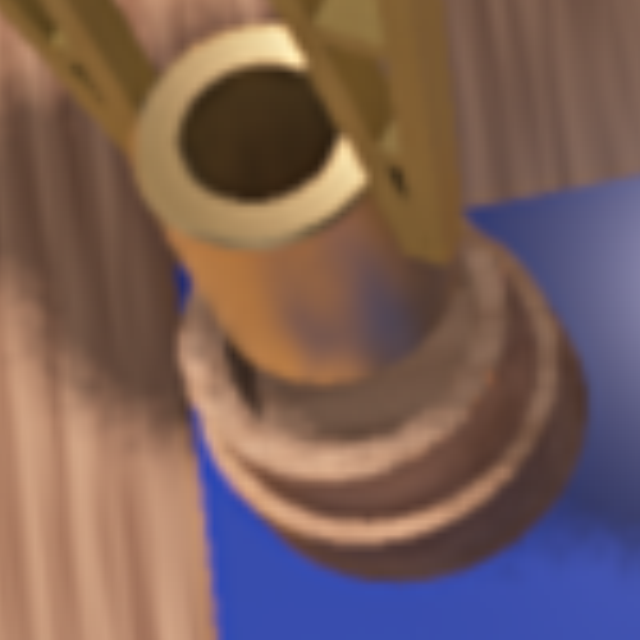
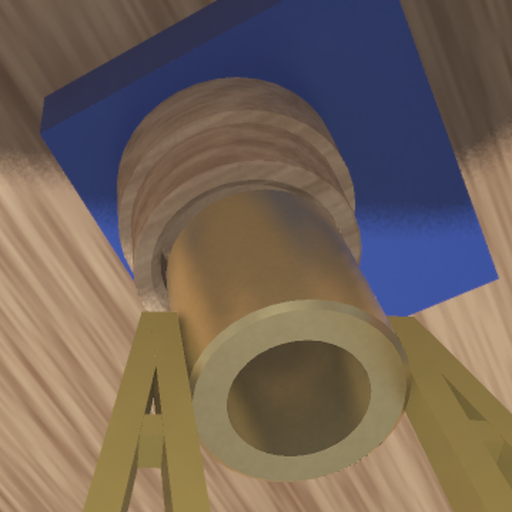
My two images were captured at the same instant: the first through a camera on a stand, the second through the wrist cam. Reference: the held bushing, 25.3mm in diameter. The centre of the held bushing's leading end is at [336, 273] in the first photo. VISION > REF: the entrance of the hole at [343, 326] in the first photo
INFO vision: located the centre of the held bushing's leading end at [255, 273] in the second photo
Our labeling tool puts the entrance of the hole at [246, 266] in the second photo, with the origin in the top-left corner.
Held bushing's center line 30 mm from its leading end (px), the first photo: [262, 136]
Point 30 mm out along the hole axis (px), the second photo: [278, 394]
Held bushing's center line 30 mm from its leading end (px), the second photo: [297, 396]
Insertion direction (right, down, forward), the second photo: [0.02, -0.60, 0.80]
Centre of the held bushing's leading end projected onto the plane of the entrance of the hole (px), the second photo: [249, 247]
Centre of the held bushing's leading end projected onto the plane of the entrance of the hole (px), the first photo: [355, 299]
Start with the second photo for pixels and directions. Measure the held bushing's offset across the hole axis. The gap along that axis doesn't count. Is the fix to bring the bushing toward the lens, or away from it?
Away from the lens, 3 mm.
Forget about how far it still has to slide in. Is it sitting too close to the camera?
Yes
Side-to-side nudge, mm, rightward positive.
-1 mm
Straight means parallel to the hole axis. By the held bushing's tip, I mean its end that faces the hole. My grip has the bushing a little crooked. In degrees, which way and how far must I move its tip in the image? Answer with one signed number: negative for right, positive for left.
-2°
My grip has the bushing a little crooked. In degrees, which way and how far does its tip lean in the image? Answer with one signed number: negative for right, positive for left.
2°
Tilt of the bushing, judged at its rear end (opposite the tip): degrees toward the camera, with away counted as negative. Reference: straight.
4°
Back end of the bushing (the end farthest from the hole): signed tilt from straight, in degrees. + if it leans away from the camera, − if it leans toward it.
-4°
